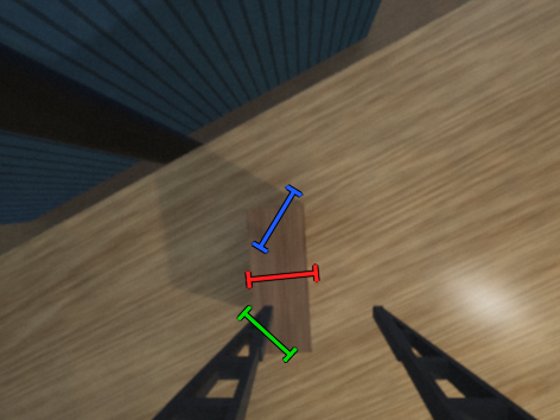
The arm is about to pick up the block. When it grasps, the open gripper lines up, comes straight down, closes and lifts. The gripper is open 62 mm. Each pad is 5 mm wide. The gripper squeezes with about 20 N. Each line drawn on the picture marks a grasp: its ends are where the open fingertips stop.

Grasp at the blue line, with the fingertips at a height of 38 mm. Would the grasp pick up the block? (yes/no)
no
